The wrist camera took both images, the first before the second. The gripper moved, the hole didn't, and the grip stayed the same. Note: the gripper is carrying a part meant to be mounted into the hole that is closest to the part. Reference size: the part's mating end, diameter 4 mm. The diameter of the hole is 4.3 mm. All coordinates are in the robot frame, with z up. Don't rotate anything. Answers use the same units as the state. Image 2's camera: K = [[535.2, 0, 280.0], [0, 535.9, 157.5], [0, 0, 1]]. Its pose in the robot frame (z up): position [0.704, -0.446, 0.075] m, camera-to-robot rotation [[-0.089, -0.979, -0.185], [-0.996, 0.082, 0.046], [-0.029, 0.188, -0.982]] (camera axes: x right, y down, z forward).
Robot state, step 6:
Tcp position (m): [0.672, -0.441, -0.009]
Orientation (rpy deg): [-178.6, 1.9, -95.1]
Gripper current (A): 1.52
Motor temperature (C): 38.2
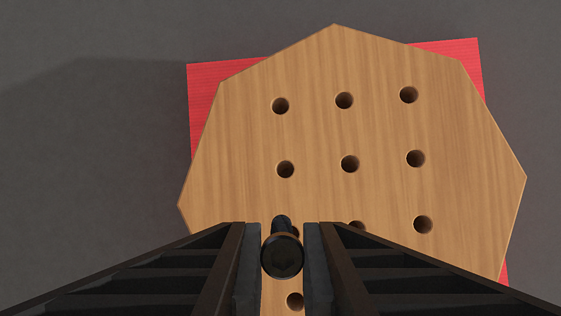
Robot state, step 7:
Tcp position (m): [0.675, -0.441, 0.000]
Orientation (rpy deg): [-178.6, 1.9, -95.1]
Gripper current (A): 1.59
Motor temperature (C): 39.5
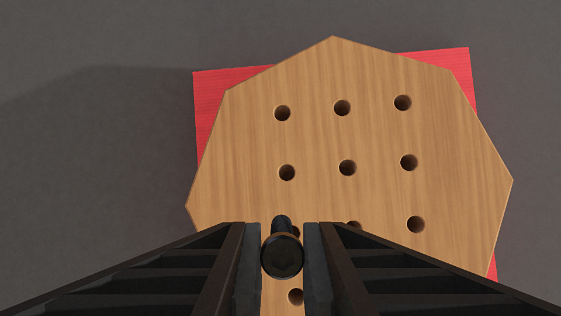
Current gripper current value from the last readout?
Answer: 1.59 A
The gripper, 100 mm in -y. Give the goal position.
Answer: [0.675, -0.541, 0.000]
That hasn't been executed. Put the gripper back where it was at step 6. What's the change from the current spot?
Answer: [-0.003, 0.000, -0.009]
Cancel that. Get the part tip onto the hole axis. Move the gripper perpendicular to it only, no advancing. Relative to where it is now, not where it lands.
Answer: [-0.002, -0.001, 0.001]
